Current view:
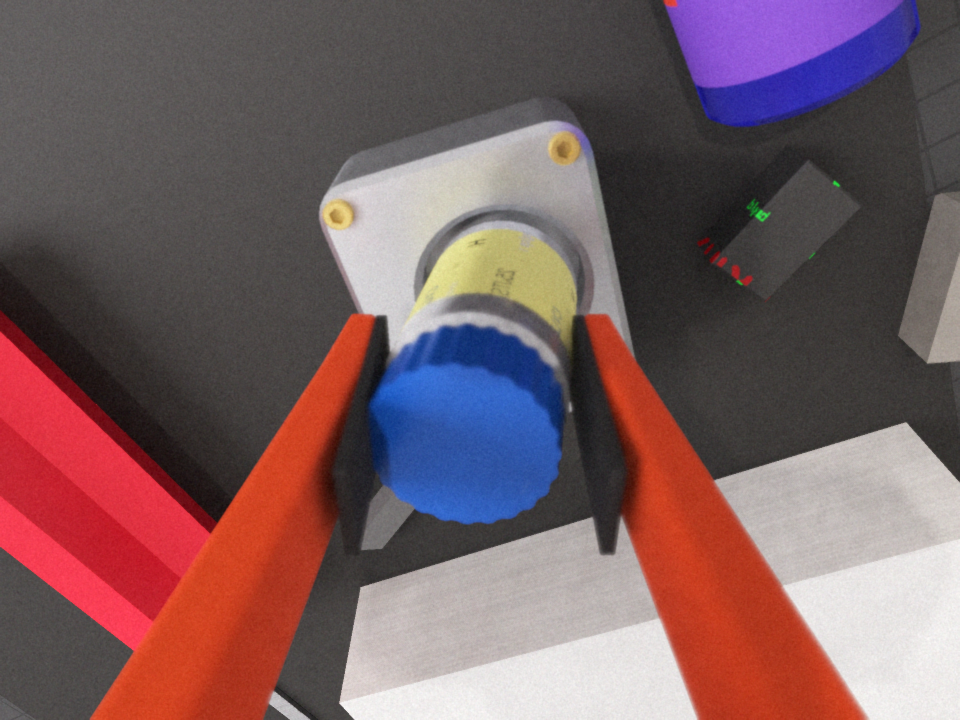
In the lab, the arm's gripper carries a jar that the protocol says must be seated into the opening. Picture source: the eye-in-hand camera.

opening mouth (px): x=503, y=291
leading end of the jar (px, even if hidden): x=505, y=286
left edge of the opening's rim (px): x=422, y=297
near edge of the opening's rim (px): x=498, y=212
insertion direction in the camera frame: [0.00, -0.53, 0.85]
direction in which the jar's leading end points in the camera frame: [0.15, -0.51, 0.85]
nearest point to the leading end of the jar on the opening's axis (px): x=504, y=299
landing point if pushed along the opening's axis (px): x=504, y=278
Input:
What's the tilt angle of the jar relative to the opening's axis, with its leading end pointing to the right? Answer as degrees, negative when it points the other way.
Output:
+8
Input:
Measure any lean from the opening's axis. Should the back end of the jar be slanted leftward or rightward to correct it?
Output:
It should be slanted rightward.
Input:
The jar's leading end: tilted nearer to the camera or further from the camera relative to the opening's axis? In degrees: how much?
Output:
1° further
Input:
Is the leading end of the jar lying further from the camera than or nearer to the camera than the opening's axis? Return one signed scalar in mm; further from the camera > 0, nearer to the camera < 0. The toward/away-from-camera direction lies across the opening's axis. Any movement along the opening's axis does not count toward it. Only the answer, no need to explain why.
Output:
-3.2
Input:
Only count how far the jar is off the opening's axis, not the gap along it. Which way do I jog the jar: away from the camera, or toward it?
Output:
away
